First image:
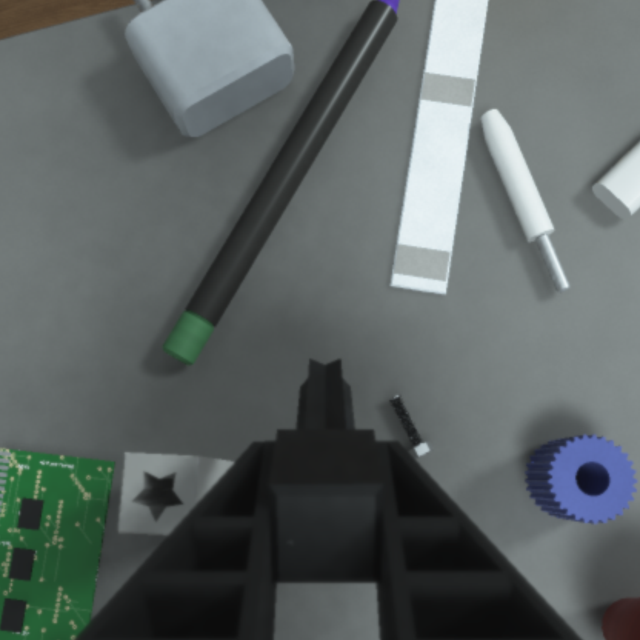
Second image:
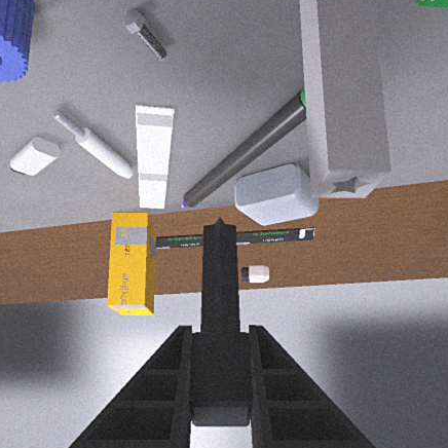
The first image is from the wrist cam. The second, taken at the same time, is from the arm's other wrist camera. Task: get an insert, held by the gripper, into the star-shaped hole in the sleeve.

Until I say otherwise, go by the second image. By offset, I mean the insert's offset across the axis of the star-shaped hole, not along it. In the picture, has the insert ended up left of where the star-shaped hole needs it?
Yes

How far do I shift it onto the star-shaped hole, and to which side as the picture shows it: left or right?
36.4 mm to the right

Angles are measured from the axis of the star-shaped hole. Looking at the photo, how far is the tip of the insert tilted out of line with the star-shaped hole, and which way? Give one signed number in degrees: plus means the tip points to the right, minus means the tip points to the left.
-4°

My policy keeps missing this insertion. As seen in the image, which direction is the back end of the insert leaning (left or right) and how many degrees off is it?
Right, 4 degrees

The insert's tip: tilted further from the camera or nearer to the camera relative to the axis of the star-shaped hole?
Further

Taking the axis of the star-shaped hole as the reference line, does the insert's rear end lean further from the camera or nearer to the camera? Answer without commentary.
Nearer

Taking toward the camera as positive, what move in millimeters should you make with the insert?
17.4 mm

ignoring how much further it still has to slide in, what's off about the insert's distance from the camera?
it's too far

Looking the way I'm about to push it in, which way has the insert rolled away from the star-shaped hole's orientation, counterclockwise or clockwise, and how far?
Counterclockwise, 3°.

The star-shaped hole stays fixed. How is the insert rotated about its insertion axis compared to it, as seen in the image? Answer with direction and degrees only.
counterclockwise 3 degrees
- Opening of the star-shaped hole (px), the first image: (158, 494)
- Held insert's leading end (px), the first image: (325, 378)
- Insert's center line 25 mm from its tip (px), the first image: (325, 426)
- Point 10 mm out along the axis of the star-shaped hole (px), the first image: (145, 495)
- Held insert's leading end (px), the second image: (219, 229)
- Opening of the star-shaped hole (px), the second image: (348, 185)
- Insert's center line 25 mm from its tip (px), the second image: (220, 292)
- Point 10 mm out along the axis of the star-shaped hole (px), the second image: (351, 222)
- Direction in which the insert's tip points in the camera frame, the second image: [0.01, -0.77, 0.63]
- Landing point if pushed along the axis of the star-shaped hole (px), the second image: (219, 218)
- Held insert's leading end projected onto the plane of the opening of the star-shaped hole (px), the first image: (325, 380)

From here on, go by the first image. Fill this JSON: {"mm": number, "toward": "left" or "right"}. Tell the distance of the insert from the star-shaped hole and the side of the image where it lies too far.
{"mm": 33.3, "toward": "right"}

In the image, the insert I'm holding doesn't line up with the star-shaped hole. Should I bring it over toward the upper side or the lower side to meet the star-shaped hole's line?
lower
